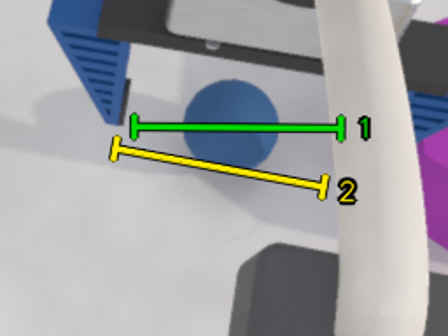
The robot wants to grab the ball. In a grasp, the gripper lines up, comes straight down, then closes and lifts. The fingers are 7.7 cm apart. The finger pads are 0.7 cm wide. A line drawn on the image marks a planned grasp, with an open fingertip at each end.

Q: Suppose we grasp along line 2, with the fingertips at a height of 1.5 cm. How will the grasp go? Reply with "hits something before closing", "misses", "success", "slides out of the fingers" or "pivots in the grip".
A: slides out of the fingers
